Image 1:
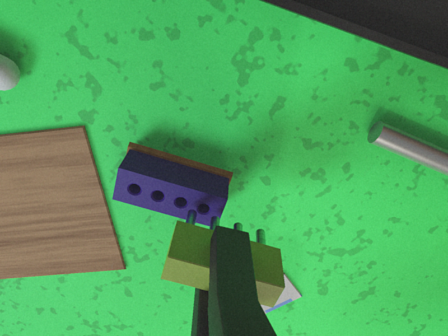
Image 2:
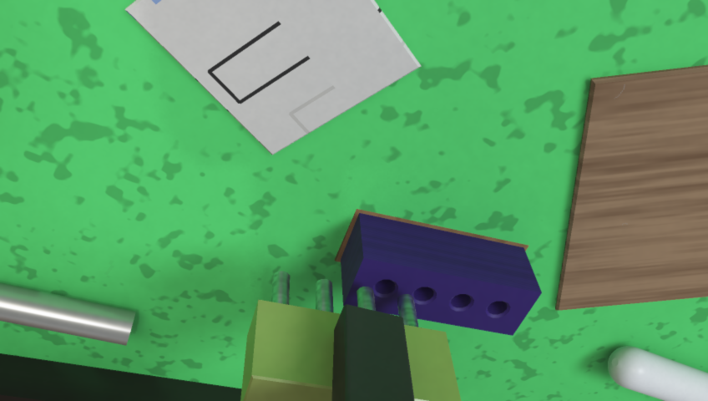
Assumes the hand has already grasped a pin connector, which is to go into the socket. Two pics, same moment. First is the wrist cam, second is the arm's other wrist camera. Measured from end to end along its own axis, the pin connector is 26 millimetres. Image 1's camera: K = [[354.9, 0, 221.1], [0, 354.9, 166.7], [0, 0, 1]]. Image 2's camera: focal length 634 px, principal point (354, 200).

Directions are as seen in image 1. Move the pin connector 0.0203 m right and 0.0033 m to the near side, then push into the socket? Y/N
No. That move goes the wrong way. Move the pin connector 0.0203 m left and 0.0033 m to the near side. Then push it straight in.
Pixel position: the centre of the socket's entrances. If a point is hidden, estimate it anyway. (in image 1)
(169, 199)
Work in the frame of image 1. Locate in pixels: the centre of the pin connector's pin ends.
(226, 222)
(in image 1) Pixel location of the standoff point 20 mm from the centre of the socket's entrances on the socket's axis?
(156, 239)
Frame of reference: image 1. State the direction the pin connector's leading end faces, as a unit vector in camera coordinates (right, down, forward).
[0.06, -0.50, 0.86]
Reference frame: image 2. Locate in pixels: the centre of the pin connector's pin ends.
(344, 288)
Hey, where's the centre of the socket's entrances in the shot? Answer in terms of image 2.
(442, 299)
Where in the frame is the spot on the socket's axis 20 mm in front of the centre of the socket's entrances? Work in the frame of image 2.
(462, 384)
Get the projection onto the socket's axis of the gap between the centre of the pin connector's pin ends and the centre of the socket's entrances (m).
0.0028 m
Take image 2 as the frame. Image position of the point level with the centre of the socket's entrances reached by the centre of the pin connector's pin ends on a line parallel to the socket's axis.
(344, 278)
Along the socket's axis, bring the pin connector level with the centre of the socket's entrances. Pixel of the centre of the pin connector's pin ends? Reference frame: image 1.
(227, 217)
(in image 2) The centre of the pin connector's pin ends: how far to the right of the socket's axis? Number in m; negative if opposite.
-0.0182
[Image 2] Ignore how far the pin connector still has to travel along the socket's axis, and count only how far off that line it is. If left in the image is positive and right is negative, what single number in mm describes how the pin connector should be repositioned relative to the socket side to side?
-18.2 mm
